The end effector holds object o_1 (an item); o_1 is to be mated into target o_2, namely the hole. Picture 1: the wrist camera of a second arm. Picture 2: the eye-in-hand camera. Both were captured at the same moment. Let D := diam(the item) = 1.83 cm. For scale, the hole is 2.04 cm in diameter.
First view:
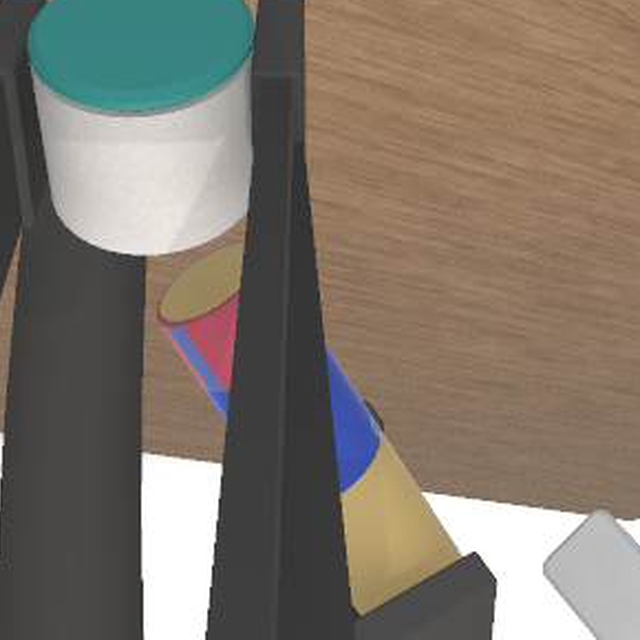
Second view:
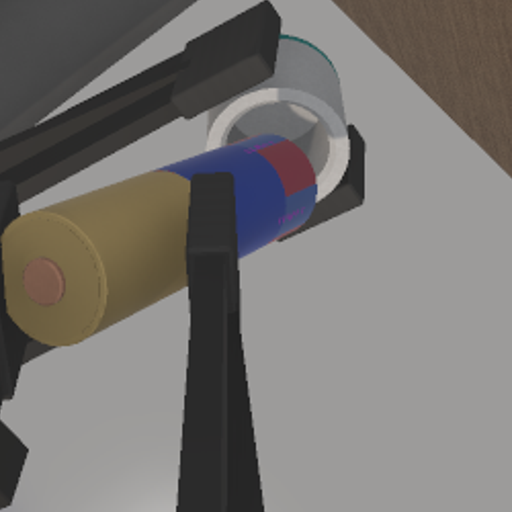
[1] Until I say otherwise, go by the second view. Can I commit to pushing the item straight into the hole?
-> Not yet. Swing the item's back end 27° right and 20° to the far side, pivoting on its tip. Shift the item 1.5 mm right and 5.8 mm to the far side. Then slide it straight in.
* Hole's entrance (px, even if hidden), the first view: (156, 178)
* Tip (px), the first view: (208, 280)
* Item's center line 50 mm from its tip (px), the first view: (373, 527)
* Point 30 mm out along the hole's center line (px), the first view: (171, 327)
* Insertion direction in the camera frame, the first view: [-0.01, -0.82, -0.57]
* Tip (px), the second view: (271, 184)
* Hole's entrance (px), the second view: (277, 152)
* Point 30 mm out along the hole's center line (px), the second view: (282, 237)
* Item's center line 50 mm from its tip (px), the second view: (111, 252)
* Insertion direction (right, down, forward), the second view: [0.00, -0.50, 0.87]
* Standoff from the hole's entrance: 21.7 mm
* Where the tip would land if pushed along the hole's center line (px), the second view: (268, 126)
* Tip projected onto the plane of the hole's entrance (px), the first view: (200, 170)
